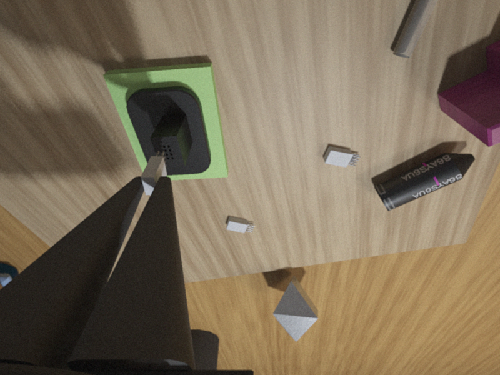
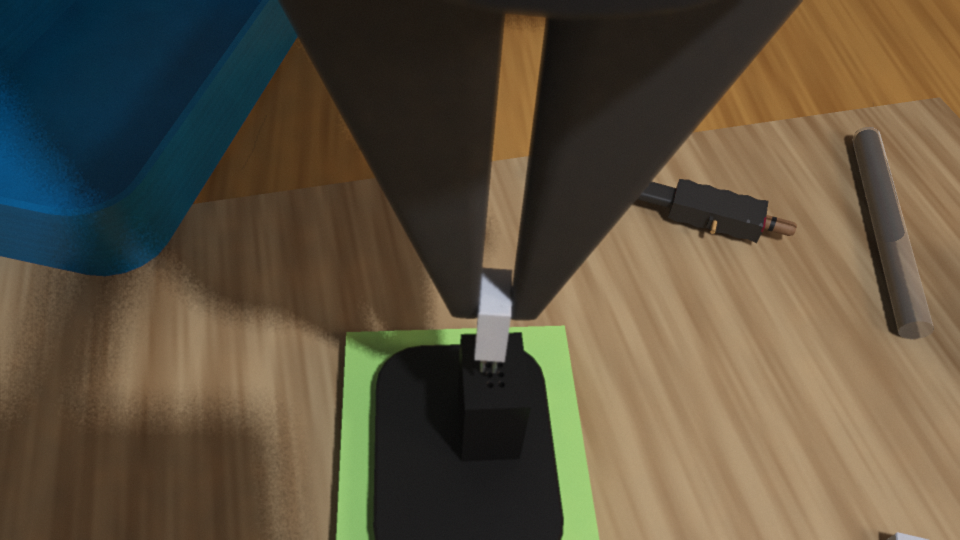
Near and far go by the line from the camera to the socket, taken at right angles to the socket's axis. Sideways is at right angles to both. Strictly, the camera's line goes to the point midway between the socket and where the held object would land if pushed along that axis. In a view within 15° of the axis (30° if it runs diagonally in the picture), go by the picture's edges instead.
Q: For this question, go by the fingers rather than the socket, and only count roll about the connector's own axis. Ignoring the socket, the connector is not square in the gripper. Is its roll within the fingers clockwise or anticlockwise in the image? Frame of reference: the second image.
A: Clockwise
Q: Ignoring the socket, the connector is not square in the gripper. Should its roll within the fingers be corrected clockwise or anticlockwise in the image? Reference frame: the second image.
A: Anticlockwise
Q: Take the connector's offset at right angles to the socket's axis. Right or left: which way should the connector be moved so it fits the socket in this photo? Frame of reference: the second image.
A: right
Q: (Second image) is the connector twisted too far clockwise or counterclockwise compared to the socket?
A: clockwise
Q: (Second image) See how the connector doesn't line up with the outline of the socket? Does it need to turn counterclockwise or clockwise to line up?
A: counterclockwise
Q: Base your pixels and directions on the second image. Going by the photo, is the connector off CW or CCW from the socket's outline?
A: It's off 7° CW.
